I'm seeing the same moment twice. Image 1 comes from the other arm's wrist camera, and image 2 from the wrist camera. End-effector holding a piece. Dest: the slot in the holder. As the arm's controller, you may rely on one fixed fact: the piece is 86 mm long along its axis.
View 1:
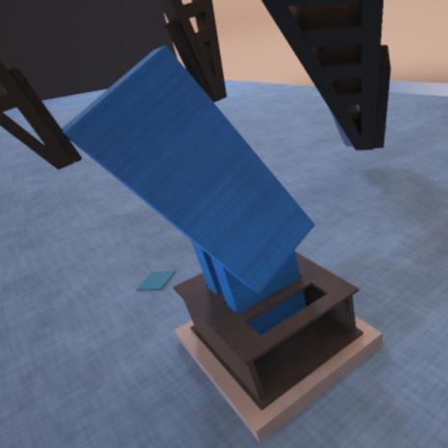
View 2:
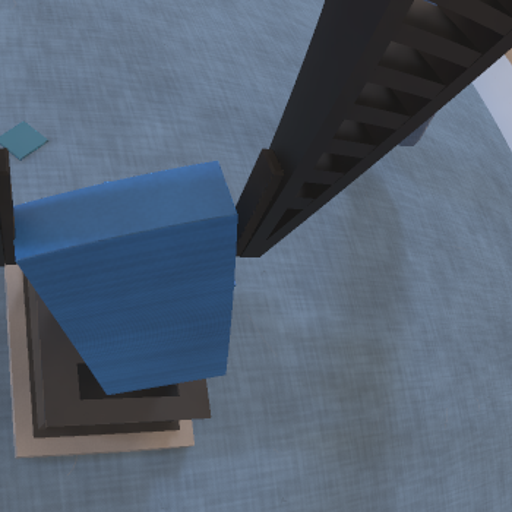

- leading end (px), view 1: (280, 254)
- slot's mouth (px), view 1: (288, 306)
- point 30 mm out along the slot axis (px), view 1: (276, 256)
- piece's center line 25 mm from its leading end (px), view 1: (244, 218)
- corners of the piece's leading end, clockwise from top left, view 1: (299, 219), (315, 225), (258, 294), (245, 284)
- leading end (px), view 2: (163, 367)
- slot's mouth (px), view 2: (129, 379)
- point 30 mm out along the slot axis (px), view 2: (158, 357)
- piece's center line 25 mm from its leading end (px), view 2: (156, 337)
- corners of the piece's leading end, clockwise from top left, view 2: (102, 359), (218, 338), (225, 375), (107, 395)
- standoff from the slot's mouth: 33 mm
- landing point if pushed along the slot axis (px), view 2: (131, 390)
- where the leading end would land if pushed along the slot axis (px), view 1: (293, 310)
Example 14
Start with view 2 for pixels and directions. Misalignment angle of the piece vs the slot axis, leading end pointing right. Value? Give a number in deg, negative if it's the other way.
27
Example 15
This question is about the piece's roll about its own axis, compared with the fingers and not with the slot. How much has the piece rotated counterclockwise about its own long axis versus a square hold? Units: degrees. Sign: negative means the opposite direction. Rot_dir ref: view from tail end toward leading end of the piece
0
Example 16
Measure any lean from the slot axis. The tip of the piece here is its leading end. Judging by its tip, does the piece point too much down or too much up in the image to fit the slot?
down
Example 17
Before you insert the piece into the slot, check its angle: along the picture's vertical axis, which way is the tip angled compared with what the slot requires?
Down
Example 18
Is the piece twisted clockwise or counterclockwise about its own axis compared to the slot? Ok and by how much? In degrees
1° counterclockwise
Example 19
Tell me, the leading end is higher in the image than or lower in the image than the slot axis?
lower
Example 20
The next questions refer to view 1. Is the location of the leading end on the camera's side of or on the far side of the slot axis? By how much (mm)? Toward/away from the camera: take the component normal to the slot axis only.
4 mm to the camera's side
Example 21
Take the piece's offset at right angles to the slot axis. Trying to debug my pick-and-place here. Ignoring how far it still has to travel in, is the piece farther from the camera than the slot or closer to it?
Closer
